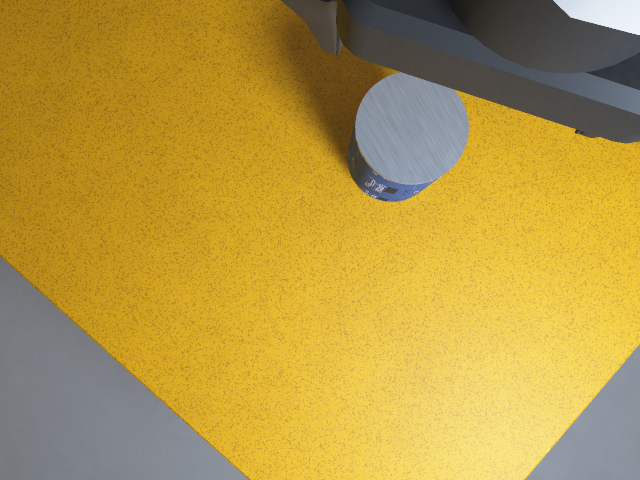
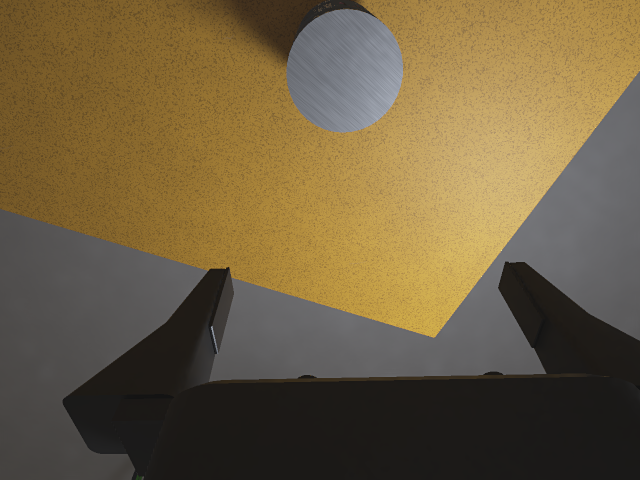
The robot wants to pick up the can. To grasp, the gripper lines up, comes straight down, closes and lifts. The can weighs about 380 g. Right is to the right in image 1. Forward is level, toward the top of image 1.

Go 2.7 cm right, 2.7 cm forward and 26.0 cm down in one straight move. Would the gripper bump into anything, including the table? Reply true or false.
true
